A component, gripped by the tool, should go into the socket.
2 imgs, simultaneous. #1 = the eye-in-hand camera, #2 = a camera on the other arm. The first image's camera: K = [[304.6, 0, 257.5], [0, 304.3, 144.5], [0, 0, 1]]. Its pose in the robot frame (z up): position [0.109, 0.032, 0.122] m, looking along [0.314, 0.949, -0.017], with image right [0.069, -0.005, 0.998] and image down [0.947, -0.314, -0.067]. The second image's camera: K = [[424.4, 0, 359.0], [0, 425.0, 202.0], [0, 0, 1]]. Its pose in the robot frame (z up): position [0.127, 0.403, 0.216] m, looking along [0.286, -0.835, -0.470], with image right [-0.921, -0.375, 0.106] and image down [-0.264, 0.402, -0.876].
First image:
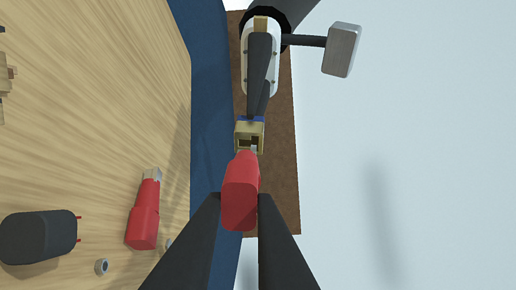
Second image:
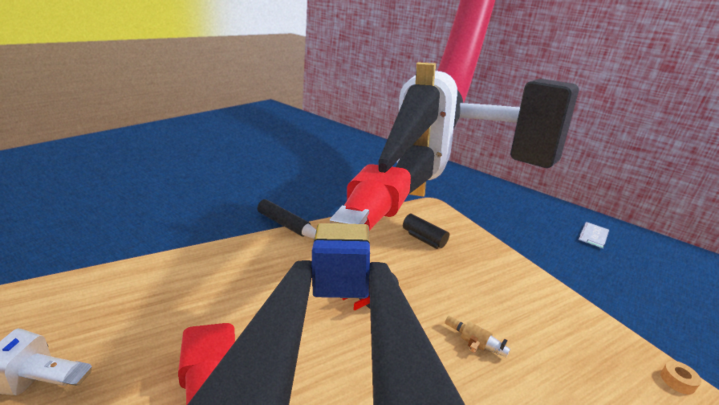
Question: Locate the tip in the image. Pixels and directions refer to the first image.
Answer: [247, 152]

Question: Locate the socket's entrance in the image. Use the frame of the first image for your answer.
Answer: [248, 143]

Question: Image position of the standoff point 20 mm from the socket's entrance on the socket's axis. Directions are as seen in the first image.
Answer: [245, 161]

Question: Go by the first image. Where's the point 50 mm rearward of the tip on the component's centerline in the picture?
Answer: [242, 185]

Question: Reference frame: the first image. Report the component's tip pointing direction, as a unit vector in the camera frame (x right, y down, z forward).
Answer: [0.03, -0.37, 0.93]

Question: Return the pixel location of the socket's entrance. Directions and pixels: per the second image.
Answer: [342, 246]

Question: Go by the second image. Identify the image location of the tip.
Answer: [343, 235]

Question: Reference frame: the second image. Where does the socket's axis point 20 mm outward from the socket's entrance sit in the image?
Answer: [344, 226]

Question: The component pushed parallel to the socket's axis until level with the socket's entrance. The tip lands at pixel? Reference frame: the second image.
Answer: [342, 246]

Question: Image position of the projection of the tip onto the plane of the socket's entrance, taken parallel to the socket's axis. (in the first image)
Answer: [248, 144]

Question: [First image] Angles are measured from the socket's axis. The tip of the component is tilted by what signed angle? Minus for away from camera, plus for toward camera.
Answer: -19°

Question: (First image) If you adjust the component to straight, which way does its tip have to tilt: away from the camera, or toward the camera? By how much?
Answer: Toward the camera, 19 degrees

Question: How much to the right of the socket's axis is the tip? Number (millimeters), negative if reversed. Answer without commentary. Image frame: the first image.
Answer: 0

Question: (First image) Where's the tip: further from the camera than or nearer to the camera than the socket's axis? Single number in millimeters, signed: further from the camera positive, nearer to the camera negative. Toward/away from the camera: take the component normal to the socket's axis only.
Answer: 0

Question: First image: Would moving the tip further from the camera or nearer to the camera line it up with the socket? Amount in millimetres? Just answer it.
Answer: 0 mm

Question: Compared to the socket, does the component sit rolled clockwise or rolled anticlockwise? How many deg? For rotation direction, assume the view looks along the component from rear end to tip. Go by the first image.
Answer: 0°

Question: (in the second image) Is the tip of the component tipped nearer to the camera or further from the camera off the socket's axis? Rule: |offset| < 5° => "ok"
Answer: ok

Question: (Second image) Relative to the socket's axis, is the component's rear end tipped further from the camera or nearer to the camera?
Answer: nearer

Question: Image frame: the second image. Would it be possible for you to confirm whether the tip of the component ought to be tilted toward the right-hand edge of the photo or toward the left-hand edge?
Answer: It ought to be tilted toward the right-hand edge.

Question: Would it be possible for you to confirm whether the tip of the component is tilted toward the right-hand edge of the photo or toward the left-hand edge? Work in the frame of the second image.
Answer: It is tilted toward the left-hand edge.
